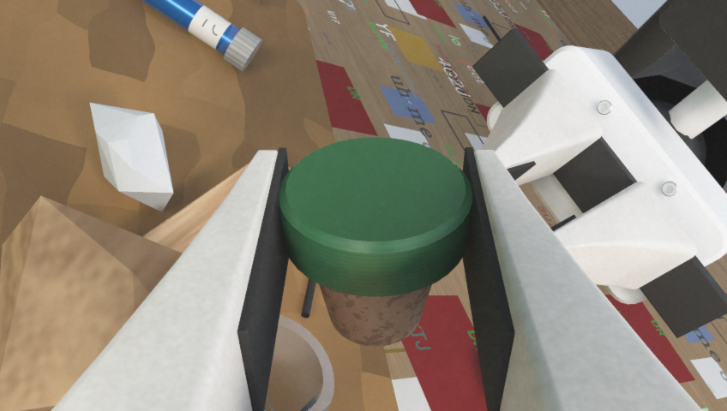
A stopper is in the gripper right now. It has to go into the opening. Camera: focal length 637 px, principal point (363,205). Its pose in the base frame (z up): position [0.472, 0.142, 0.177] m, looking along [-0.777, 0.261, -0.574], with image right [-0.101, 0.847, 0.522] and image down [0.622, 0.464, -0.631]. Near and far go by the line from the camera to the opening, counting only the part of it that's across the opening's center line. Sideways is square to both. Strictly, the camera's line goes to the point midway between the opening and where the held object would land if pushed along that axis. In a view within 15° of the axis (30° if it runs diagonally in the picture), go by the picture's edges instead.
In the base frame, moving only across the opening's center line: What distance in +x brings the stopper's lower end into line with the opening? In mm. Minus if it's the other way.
-3.9
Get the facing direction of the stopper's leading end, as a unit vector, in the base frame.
[0.02, 0.54, -0.84]
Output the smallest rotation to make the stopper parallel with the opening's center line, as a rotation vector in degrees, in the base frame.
[-32, 1, 0]
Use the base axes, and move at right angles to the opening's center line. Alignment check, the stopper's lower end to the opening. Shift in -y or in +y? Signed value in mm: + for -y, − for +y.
3.8
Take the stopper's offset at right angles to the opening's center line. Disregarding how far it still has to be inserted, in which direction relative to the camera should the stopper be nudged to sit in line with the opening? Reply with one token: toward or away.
away
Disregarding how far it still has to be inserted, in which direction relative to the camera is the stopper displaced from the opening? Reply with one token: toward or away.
toward
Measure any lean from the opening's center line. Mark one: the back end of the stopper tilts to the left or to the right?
left
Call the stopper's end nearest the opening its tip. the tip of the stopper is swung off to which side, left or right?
right
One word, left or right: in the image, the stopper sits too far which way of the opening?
right
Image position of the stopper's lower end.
(375,310)
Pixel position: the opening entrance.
(278,367)
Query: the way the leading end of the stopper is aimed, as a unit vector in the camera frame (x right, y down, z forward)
[0.01, 0.80, 0.60]
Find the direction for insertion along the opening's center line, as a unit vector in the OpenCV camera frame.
[-0.52, 0.63, 0.57]
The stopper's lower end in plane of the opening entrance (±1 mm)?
no
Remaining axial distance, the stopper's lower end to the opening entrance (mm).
27.9 mm
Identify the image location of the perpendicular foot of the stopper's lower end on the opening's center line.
(357,282)
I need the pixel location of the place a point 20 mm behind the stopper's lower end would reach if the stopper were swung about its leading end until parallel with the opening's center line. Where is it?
(452,233)
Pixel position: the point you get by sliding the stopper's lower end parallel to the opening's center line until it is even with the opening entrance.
(293,393)
